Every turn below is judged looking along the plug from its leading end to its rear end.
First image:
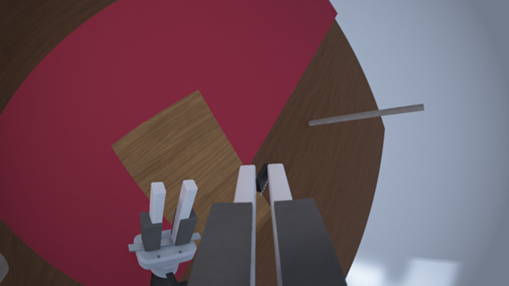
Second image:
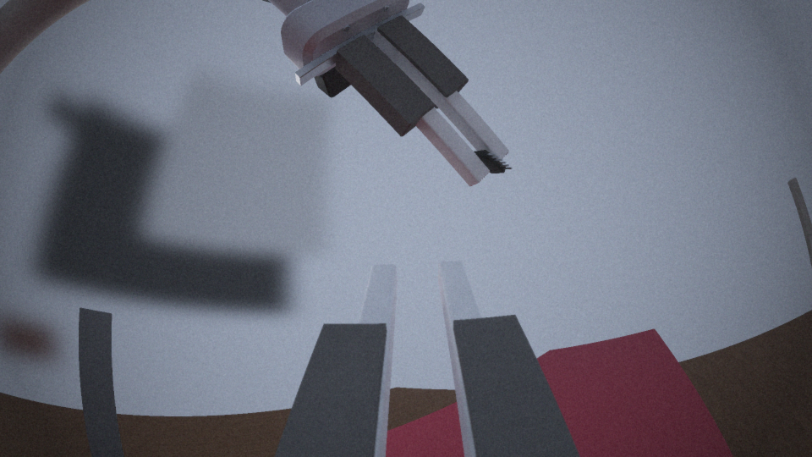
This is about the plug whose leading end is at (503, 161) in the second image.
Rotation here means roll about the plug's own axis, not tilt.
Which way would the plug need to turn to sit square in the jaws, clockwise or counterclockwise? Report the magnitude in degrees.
Clockwise, 23°
